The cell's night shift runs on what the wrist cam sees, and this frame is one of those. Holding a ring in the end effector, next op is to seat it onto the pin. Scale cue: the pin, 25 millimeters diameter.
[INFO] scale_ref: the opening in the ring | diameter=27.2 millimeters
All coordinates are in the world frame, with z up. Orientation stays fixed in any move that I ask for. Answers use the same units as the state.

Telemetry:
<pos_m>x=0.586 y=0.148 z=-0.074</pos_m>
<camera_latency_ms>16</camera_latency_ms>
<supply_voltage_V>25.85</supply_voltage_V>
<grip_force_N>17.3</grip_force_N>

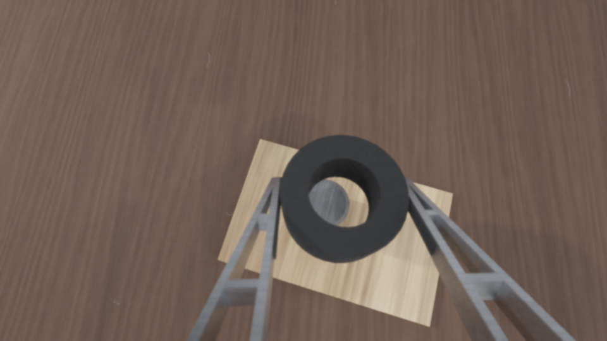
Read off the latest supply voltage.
25.85 V

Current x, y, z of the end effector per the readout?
x=0.586 y=0.148 z=-0.074

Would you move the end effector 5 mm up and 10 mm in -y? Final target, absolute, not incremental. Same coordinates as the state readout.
x=0.586 y=0.138 z=-0.069
